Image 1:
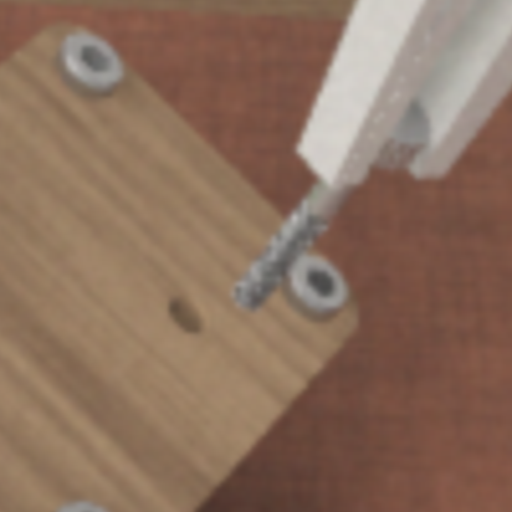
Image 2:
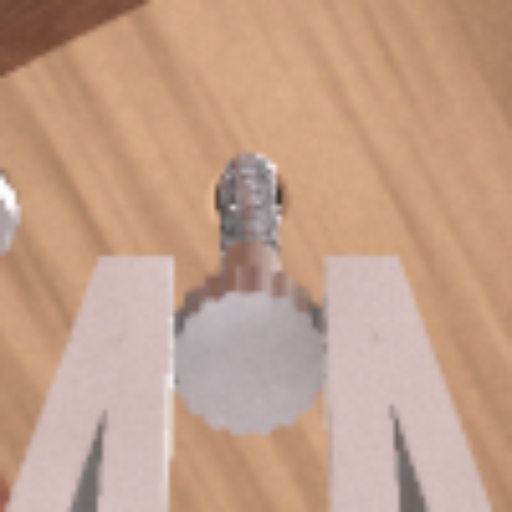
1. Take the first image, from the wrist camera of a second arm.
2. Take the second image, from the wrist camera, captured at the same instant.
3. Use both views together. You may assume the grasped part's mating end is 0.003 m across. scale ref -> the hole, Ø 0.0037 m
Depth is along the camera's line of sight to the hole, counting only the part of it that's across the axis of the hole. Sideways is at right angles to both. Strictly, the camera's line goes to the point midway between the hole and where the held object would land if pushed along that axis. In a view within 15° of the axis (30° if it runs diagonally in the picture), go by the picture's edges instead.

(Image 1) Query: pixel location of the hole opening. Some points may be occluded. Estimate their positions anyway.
(189, 314)
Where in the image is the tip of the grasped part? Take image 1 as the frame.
(246, 299)
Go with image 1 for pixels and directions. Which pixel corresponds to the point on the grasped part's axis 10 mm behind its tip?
(308, 221)
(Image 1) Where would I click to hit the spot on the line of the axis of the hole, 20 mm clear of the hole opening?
(321, 177)
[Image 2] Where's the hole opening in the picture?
(247, 200)
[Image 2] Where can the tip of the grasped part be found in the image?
(249, 178)
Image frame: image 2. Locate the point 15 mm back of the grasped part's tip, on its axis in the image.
(249, 293)
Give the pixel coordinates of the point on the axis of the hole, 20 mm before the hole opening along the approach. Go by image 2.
(249, 314)
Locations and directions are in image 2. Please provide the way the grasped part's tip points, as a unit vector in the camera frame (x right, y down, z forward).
[0.00, -0.39, 0.92]
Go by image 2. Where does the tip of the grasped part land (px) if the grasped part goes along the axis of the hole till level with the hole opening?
(248, 145)
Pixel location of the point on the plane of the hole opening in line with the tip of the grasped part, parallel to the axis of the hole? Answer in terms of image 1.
(203, 342)
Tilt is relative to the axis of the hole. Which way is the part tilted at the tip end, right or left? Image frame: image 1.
Right
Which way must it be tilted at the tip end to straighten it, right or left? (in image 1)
left
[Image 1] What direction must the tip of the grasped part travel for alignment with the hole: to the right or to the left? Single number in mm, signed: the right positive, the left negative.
-2.7
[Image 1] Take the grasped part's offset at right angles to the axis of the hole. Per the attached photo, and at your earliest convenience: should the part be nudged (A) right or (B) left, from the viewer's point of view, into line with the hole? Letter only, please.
B
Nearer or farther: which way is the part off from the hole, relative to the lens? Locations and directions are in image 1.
Nearer
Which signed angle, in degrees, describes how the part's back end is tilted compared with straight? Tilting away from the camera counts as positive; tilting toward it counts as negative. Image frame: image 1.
+3°
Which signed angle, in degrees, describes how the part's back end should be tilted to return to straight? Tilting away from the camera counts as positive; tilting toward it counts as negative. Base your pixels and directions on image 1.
-3°
